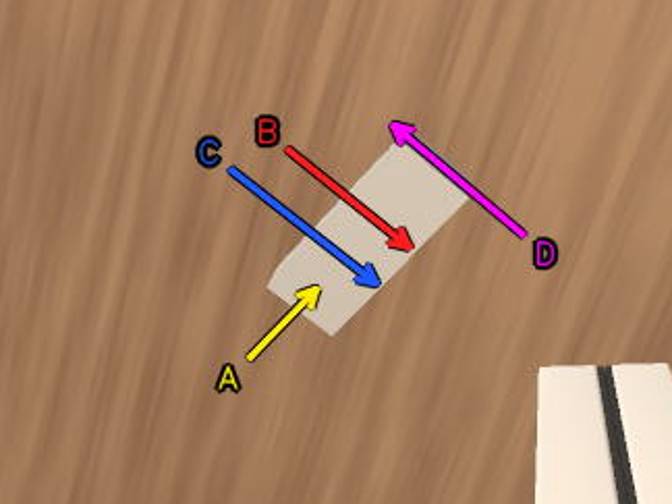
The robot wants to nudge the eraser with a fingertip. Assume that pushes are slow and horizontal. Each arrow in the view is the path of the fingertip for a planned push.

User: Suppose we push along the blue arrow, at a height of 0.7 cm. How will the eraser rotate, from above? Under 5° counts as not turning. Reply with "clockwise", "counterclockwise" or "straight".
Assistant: counterclockwise
